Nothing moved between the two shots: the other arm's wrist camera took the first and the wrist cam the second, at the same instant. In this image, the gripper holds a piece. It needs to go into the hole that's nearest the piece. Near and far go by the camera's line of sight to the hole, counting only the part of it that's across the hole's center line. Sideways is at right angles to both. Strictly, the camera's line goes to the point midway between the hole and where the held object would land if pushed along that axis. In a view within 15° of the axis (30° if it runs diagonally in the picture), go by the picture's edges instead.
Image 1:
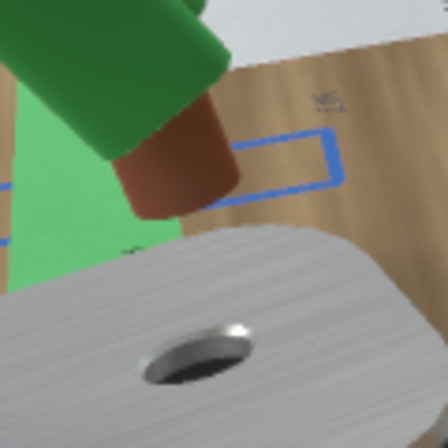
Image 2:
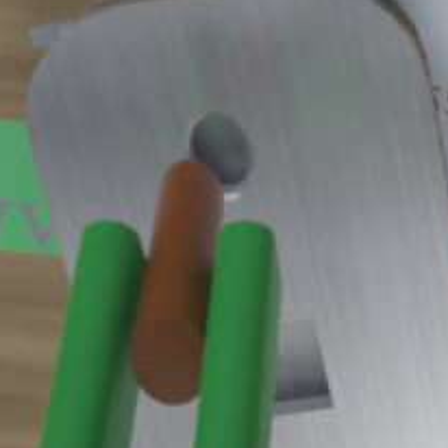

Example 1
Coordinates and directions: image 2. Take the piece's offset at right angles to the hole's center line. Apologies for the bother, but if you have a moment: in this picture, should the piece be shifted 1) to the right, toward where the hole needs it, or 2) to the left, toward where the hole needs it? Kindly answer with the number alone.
1

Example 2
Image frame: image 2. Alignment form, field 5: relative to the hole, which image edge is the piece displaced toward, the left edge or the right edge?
Left edge

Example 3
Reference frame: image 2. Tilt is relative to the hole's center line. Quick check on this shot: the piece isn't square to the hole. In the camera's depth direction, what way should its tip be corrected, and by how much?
Away from the camera, 7°

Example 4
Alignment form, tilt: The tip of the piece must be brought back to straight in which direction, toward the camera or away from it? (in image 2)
The tip must be brought back 7° away from the camera.

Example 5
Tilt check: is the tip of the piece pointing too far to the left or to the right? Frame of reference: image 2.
left

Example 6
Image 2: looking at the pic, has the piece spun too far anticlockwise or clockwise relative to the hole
clockwise

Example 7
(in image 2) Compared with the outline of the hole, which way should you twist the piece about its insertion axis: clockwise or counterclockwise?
Twist it counterclockwise.

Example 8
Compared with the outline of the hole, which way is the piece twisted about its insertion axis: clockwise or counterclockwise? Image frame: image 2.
It's twisted clockwise.

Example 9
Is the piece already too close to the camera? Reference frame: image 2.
Yes

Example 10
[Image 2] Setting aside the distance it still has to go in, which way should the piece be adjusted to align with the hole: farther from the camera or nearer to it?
Farther
